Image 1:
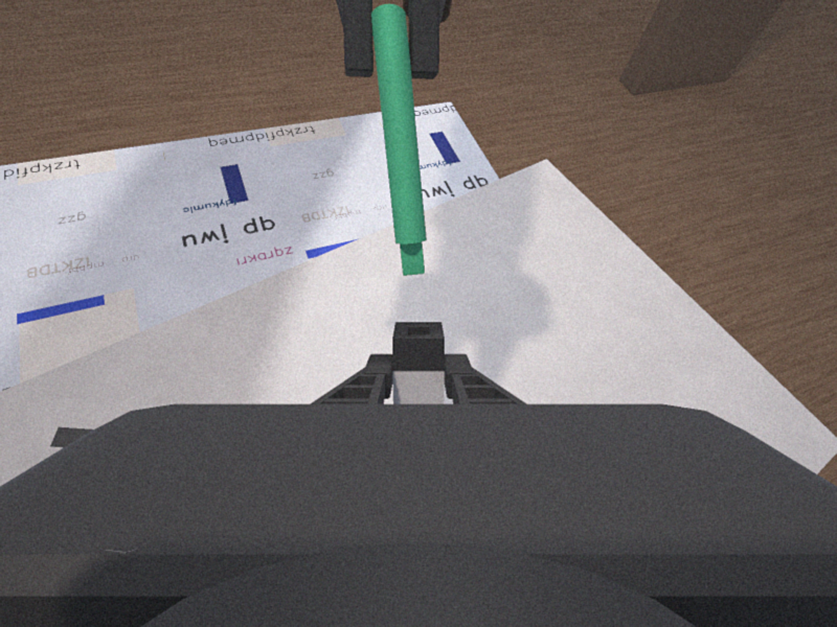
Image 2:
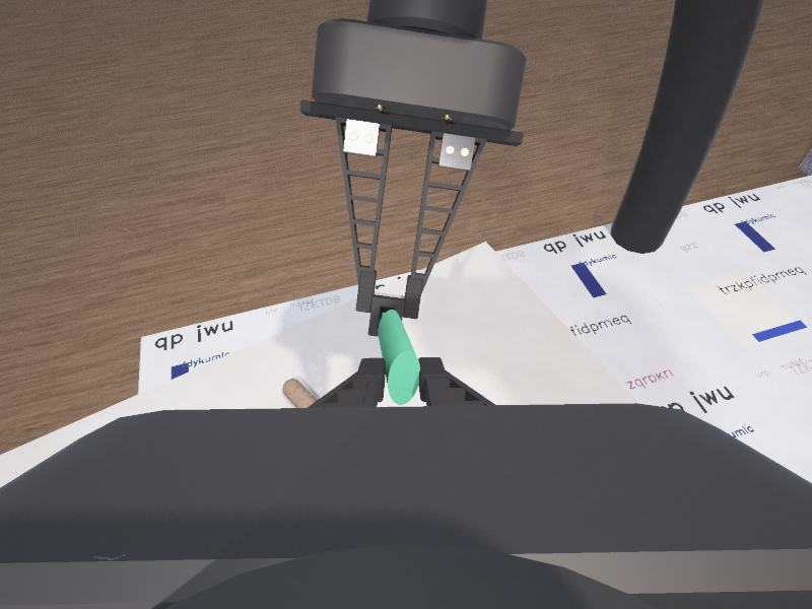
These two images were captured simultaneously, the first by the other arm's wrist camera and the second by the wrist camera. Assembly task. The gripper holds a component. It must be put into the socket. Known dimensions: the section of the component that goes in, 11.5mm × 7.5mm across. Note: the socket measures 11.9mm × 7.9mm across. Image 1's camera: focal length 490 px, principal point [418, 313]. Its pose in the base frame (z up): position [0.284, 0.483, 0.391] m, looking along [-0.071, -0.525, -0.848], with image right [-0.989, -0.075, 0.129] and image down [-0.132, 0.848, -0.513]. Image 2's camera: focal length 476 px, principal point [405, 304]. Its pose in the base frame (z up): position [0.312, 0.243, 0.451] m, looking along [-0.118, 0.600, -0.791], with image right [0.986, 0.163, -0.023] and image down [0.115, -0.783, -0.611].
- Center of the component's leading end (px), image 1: [414, 273]
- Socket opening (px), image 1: [418, 329]
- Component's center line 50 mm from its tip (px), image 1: [399, 123]
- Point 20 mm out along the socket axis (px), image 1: [418, 275]
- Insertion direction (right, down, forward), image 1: [0.00, 0.97, 0.24]
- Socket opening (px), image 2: [386, 318]
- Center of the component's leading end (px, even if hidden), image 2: [388, 324]
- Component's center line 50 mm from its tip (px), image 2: [396, 351]
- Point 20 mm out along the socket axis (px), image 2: [385, 324]
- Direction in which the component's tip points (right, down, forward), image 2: [-0.10, -0.19, 0.98]
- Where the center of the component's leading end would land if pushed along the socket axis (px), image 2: [388, 317]
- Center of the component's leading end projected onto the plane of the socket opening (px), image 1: [414, 330]

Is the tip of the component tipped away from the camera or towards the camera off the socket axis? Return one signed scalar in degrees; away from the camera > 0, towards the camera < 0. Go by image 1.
-2

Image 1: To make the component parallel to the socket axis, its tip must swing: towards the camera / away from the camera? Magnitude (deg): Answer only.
Away, 2°

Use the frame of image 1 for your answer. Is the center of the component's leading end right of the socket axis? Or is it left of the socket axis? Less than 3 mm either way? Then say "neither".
neither

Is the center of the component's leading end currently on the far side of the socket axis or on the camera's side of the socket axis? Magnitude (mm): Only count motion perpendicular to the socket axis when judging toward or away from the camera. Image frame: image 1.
Camera's side, 0.7 mm

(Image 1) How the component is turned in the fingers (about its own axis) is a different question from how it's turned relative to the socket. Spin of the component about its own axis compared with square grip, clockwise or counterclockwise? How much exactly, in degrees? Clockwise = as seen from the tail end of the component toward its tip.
Clockwise, 9°

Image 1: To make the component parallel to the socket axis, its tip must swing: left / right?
Left

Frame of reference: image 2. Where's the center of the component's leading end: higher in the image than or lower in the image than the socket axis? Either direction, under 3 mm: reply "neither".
neither
